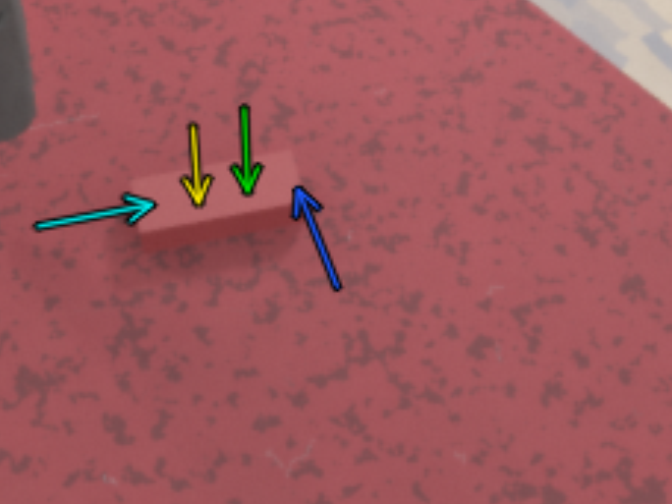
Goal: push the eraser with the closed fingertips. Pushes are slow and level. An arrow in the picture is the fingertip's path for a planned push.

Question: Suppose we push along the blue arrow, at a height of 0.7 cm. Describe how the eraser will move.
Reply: It slides, and turns counterclockwise by about 20° (seen from above).
